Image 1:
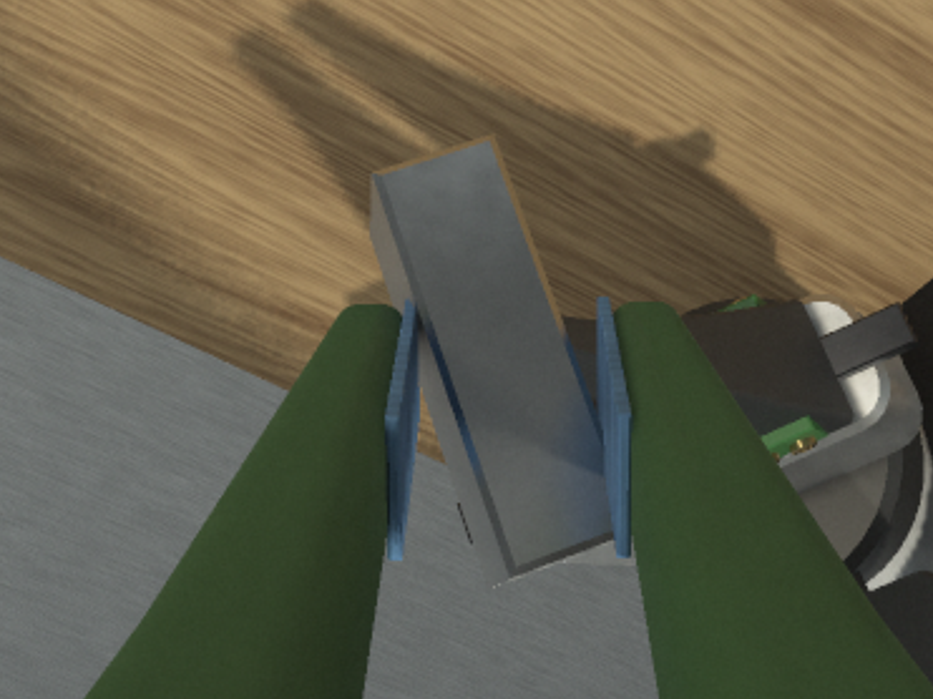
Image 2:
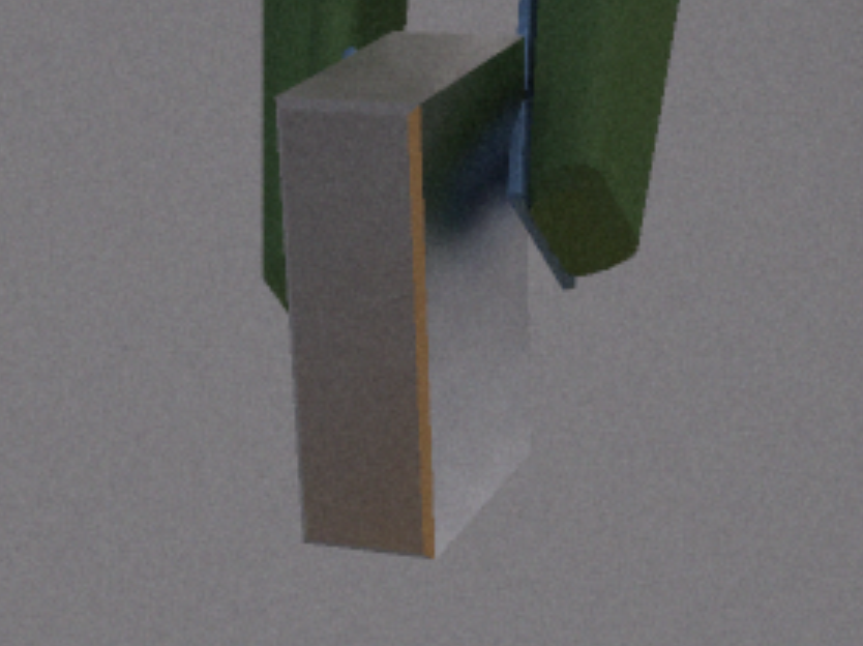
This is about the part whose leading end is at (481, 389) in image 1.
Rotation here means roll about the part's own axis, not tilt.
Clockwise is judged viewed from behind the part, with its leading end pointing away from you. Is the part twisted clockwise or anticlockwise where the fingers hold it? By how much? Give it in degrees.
19 deg anticlockwise
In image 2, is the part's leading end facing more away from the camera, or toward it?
toward
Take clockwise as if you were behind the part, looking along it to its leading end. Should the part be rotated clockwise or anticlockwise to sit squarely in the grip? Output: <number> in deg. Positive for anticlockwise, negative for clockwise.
-19
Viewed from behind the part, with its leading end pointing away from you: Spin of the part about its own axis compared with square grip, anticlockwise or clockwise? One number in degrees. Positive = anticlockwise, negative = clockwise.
19
